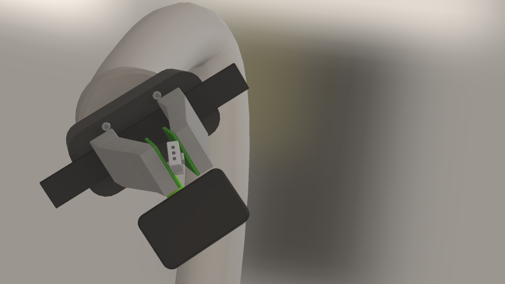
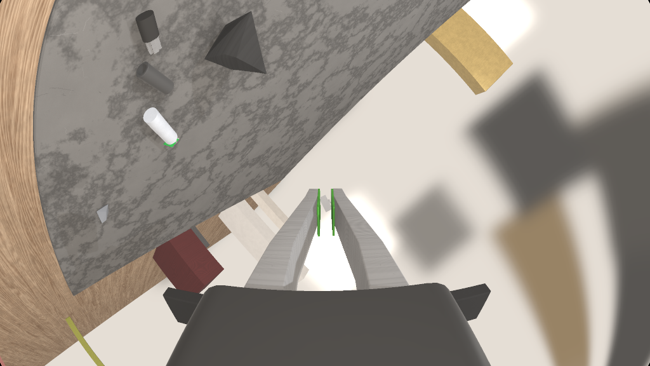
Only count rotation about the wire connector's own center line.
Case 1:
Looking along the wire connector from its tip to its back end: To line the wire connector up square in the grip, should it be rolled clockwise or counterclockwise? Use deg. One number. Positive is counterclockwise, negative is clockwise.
25
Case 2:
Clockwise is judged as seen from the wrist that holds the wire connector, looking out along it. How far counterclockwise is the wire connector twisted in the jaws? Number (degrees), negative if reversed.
25
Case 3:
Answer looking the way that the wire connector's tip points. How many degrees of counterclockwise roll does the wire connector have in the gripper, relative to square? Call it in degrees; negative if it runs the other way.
25
